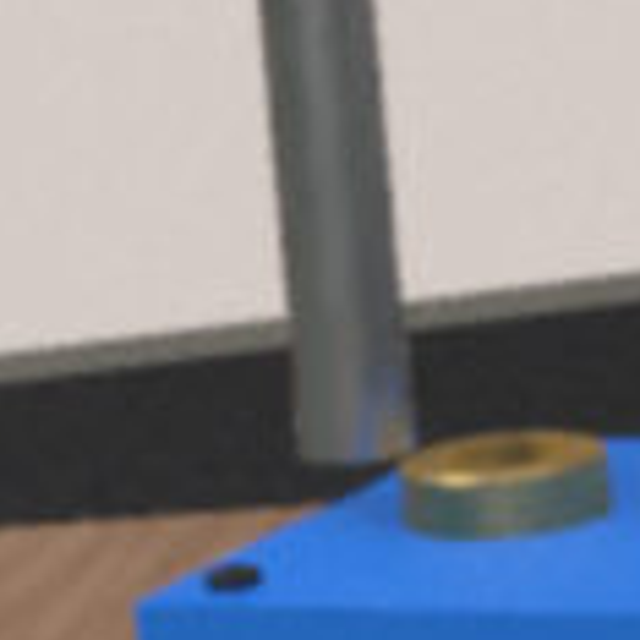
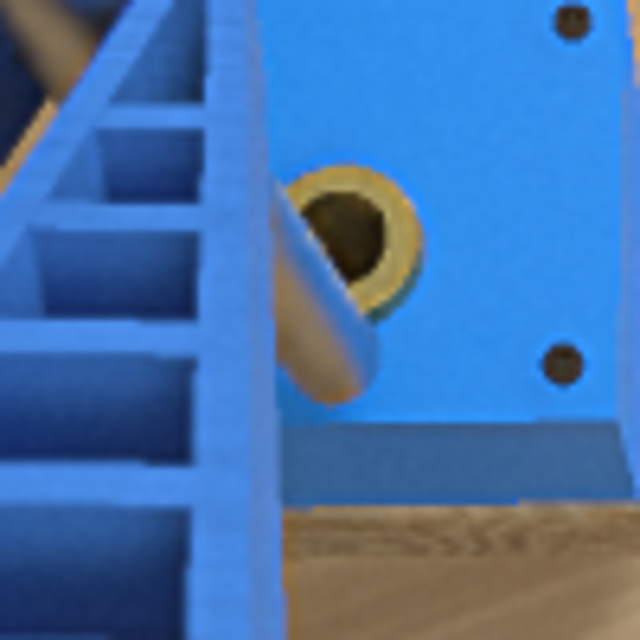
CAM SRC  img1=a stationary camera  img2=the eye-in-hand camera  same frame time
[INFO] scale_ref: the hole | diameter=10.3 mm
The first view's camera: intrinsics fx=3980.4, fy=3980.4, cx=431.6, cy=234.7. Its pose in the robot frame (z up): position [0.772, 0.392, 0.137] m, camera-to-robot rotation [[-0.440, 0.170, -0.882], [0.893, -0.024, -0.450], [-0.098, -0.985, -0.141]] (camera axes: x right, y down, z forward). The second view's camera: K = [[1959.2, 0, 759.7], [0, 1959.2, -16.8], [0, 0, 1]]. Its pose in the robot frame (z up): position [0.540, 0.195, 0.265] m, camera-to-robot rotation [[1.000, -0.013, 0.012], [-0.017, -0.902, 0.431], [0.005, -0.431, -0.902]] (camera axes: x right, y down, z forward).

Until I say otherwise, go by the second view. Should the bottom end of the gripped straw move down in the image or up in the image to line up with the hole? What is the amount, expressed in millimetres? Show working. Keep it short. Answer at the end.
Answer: Tip at (335, 358), hole at (337, 238)
Gap along the axis ≈ 0.5 mm
Pushed straight in, it lands at (335, 359)
Its miss has a component of 121.1 px down in the image
Scale that way ≈ 9.83 px/mm
Offset = 121.1 / 9.83 = 12.3 mm
Answer: 12.3 mm up
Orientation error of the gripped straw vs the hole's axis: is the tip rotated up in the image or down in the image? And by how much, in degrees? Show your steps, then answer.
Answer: Tip at (335, 358)
50 mm back along its center line: (202, 179)
If it were straight, that would be at (207, 185)
The difference has a component of 5.4 px up in the image
At about 12.76 px/mm, that's 5.4 / 12.76 = 0.4 mm
Its tail end leans asin(0.4 / 50) = 0° that way
Answer: 0°
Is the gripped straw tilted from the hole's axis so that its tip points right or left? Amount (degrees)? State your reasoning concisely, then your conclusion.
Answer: Tip at (335, 358)
50 mm back along its center line: (202, 179)
If it were straight, that would be at (207, 185)
The difference has a component of 6.1 px left
At about 13.4 px/mm, that's 6.1 / 13.4 = 0.5 mm
Its tail end leans asin(0.5 / 50) = 1° that way, so its tip points right
Answer: 1° right
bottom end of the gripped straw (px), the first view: (357, 451)
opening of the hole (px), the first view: (503, 454)
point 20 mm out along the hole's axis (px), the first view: (478, 200)
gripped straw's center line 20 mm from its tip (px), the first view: (334, 200)
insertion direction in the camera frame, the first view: [0.10, 0.99, 0.14]
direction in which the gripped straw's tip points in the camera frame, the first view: [0.09, 0.99, 0.14]
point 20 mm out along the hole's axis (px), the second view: (295, 170)
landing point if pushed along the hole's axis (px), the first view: (357, 456)
